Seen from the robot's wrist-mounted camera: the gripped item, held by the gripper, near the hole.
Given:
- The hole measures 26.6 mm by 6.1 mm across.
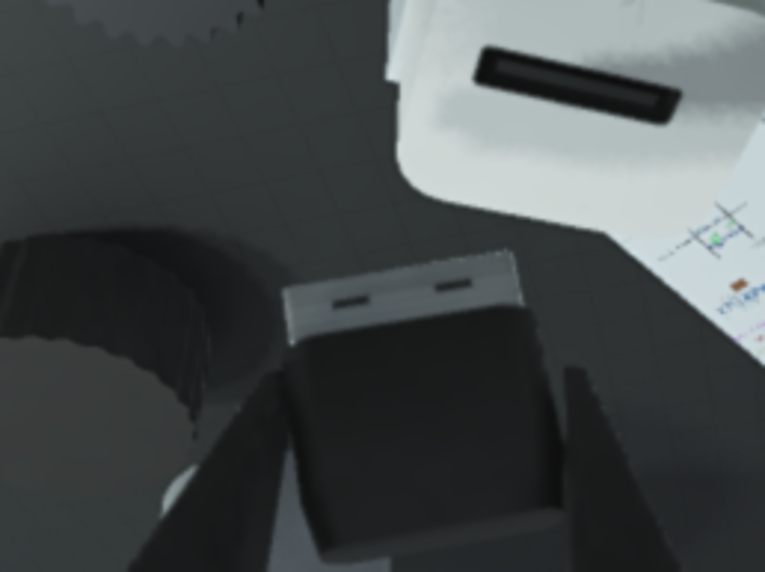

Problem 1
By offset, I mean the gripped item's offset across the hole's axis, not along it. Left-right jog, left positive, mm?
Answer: -22.4 mm
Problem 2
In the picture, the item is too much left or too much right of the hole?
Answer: Too much left
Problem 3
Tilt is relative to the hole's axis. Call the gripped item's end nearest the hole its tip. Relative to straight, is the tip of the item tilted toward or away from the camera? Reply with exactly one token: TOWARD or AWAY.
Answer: TOWARD
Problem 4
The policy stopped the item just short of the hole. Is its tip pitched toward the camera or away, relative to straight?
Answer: Its tip is pitched toward the camera.
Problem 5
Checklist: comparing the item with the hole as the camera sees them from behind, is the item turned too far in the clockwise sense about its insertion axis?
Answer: No
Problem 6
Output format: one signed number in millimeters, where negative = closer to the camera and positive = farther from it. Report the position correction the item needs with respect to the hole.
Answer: -5.8
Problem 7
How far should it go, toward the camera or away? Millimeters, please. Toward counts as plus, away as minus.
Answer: +5.8 mm
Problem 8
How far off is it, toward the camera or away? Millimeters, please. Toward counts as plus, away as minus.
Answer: -5.8 mm
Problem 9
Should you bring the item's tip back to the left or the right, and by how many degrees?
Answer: The right, 8°
